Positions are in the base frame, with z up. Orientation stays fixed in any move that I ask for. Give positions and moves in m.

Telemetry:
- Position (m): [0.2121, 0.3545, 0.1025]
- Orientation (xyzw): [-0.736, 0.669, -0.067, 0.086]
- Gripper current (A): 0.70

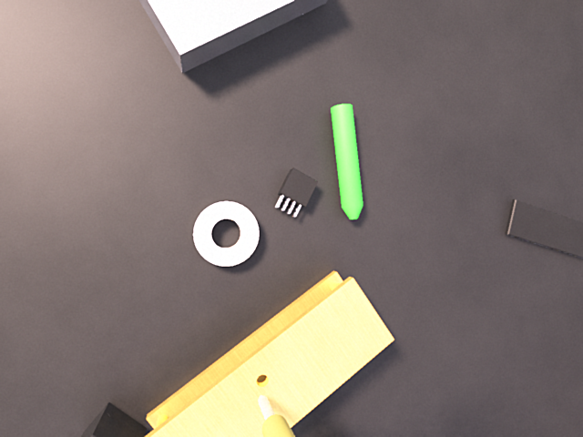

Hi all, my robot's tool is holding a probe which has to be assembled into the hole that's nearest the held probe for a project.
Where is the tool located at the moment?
[0.2121, 0.3545, 0.1025]

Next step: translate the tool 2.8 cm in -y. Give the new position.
[0.2121, 0.3265, 0.1025]

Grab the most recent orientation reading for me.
[-0.736, 0.669, -0.067, 0.086]
